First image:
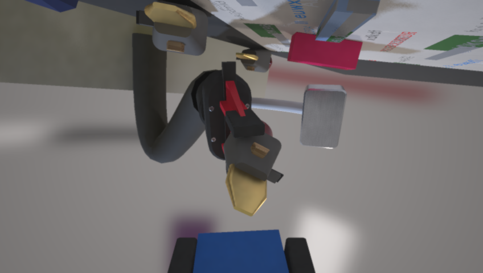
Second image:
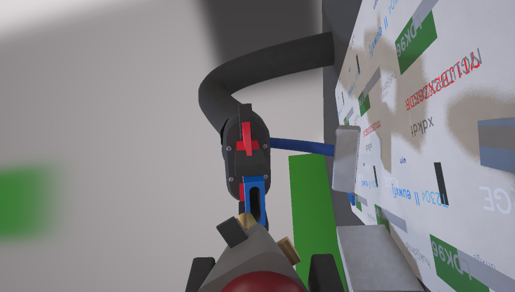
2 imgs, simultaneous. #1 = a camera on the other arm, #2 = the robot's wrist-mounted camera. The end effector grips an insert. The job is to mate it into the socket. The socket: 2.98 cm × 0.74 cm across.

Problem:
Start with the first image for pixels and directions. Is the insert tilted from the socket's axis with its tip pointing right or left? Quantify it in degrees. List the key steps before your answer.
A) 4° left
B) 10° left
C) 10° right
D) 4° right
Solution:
Tip at (243, 211)
50 mm back along its center line: (250, 158)
If it were straight, that would be at (239, 158)
The difference has a component of 11.0 px right
At about 1.32 px/mm, that's 11.0 / 1.32 = 8.3 mm
Its back end leans asin(8.3 / 50) = 10° that way, so its tip points left
Answer: B
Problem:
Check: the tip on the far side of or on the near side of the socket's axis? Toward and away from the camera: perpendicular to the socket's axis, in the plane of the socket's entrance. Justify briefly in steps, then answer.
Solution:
The first image: tip at (243, 211), socket at (238, 240)
The second image: tip at (252, 219), socket at (255, 205)
Let g be the gap along the axis, d the offset away from the first image's camera, and s the offset to the right in the first image
s ≈ 3.2 mm
In the first image it looks 14.4 mm out along the axis: 0.83 g - 0.55 d + 0.01 s = 14.4
In the second image it looks -2.8 mm across the axis (right is positive): -0.99 d + 0.12 s = -2.8
Solving: g = 19.4 mm, d = 3.2 mm
Answer: Far side
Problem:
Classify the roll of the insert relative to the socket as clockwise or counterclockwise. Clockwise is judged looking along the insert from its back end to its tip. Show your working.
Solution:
Across its tip, its midline runs from (233, 207) to (252, 215)
Matched to the socket, that would run from (232, 210) to (254, 212)
So it's rolled about 28° counterclockwise
Answer: Counterclockwise
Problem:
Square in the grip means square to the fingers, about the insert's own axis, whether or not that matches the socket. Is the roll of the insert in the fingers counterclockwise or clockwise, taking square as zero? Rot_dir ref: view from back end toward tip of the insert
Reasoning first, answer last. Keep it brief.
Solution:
Across its tip, its midline runs from (233, 207) to (252, 215)
Square in the fingers, that would run from (232, 210) to (254, 212)
So it's rolled about 28° counterclockwise
Answer: Counterclockwise
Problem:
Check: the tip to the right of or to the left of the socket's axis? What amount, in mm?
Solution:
3.2 mm right
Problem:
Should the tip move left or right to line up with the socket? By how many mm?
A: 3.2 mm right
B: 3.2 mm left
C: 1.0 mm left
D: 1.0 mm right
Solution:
B
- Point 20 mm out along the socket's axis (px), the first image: (237, 206)
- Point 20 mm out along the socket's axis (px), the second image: (257, 224)
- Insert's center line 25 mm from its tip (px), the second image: (255, 243)
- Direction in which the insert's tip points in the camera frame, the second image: [-0.08, -0.18, 0.98]
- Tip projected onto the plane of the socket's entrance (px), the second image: (250, 201)
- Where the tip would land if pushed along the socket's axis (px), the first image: (245, 243)
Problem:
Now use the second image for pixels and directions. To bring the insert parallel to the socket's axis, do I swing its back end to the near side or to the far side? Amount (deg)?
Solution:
10° to the far side
